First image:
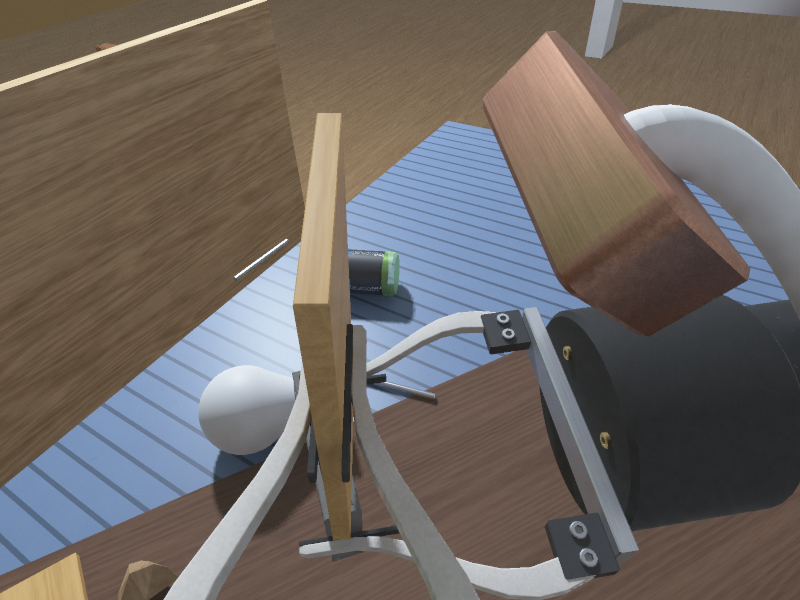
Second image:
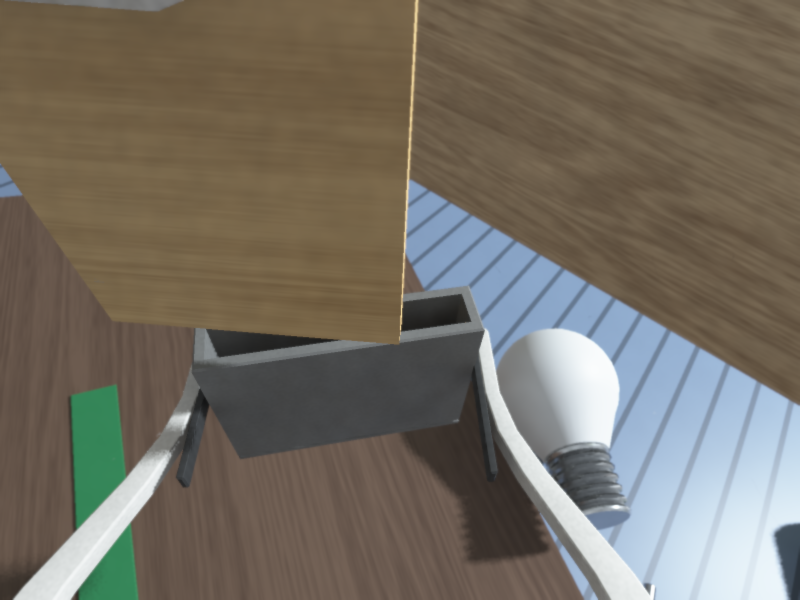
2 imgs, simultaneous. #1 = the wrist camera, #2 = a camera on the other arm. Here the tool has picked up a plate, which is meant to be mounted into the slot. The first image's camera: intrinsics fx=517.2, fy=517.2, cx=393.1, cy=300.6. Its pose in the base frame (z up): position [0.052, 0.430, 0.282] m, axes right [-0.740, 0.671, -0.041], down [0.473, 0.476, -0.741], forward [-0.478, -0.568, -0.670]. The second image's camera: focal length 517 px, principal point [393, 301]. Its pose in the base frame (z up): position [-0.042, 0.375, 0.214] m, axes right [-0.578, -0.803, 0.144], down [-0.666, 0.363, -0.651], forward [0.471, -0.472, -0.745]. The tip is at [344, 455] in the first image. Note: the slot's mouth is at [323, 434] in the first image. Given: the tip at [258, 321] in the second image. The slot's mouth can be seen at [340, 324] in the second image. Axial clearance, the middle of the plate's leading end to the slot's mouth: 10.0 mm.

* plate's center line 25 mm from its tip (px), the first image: [341, 415]
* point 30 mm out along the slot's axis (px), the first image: [316, 385]
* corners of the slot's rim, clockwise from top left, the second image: [205, 327], [461, 293], [471, 321], [203, 359]
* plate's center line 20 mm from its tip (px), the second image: [230, 237]
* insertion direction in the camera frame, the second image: [-0.03, 0.61, 0.79]
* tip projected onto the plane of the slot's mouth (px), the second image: [267, 353]
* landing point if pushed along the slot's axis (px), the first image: [345, 469]

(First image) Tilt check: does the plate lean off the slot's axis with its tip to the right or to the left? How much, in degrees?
0 degrees

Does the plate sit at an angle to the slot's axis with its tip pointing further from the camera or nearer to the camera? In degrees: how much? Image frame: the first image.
1 degree further

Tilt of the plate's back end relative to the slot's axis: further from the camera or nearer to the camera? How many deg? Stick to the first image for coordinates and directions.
1 degree nearer

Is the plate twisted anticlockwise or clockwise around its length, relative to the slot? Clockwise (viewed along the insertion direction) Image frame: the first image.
clockwise

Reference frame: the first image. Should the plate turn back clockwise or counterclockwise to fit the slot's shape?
counterclockwise

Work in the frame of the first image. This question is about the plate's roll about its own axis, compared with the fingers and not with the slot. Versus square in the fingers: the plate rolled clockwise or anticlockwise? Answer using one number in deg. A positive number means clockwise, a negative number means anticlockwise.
0

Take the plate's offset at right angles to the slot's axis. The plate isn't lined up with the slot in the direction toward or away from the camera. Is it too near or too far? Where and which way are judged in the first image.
Too near

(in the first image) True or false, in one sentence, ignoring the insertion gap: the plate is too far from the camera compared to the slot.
False, it is not too far from the camera.

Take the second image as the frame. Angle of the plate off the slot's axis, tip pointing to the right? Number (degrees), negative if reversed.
+1
